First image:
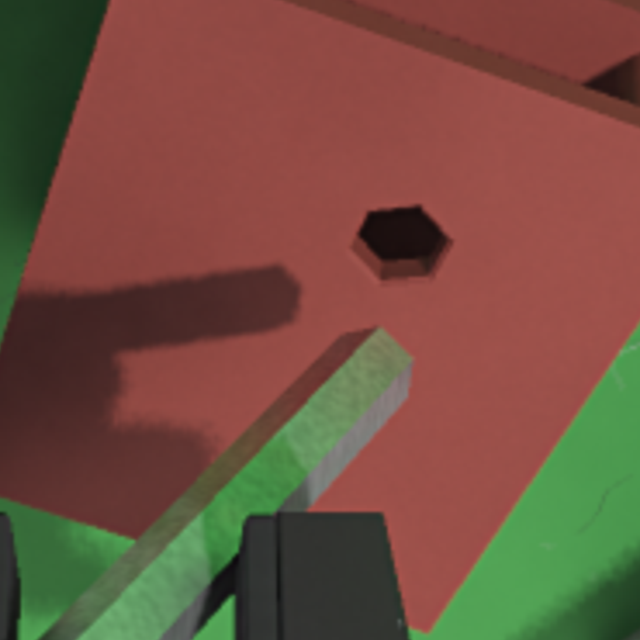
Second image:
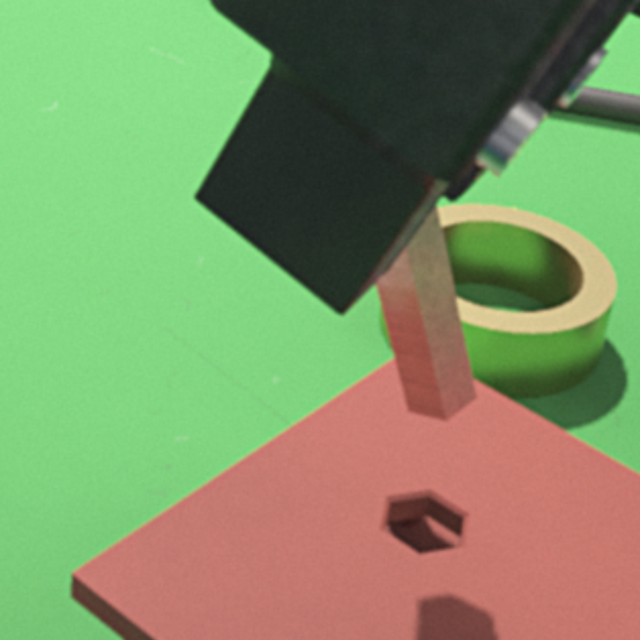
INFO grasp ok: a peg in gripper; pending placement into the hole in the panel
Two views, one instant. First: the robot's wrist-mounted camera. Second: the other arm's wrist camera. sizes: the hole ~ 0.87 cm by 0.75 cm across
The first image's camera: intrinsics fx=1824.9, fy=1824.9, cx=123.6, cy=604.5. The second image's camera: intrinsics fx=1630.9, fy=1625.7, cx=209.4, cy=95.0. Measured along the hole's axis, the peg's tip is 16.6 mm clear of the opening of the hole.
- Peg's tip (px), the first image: (375, 363)
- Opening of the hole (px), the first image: (398, 246)
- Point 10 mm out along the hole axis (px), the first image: (391, 319)
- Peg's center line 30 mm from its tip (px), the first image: (196, 555)
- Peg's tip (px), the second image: (439, 390)
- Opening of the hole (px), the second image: (425, 521)
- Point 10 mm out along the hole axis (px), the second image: (439, 442)
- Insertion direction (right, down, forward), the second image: [-0.07, 0.88, 0.47]
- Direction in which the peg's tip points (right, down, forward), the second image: [0.23, 0.70, 0.68]
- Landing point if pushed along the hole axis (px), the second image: (415, 524)
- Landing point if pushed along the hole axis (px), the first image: (388, 239)
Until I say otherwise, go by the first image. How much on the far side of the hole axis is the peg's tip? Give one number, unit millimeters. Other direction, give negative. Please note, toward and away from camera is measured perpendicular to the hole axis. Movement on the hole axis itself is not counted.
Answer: -0.6
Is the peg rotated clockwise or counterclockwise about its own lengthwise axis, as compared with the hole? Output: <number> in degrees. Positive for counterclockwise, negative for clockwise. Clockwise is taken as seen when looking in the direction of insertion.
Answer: +17
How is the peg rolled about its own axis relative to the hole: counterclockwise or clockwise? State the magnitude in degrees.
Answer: Counterclockwise, 17 degrees
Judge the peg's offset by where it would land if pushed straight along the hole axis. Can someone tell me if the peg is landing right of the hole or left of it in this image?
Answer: It's landing left of it.
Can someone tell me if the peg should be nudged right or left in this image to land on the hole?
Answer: It should be nudged right.
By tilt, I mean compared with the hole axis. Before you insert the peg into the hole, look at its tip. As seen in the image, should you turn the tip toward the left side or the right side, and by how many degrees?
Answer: The left side, 22 degrees
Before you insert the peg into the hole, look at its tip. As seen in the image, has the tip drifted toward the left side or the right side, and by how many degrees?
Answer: The right side, 22 degrees
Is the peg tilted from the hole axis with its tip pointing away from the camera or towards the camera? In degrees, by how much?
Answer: Away, 10 degrees
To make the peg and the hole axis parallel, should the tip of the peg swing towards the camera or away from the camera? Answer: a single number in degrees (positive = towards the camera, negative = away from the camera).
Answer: +10
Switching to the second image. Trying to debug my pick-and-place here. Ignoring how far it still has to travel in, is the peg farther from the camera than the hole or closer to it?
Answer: Closer
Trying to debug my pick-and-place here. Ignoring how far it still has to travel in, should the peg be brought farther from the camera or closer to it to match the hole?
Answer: Farther
